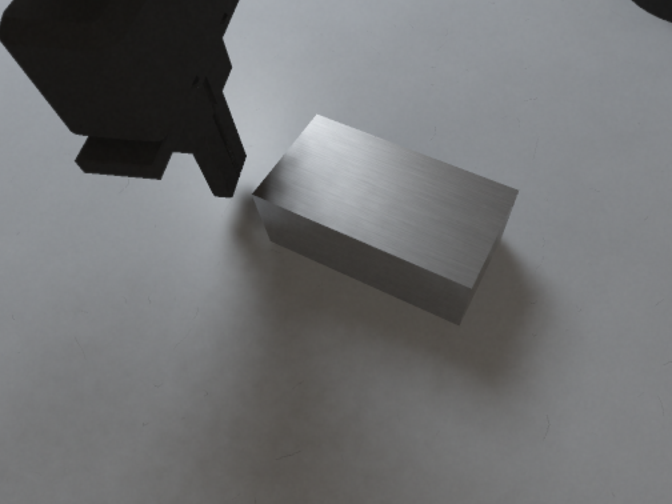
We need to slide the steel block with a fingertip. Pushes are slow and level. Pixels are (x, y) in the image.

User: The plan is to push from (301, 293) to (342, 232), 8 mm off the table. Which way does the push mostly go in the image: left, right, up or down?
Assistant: up

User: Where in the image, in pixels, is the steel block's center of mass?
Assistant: (386, 217)

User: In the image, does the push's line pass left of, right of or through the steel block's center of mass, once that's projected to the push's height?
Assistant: Left of it

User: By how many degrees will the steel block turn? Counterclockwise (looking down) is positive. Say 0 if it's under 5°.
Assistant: -28
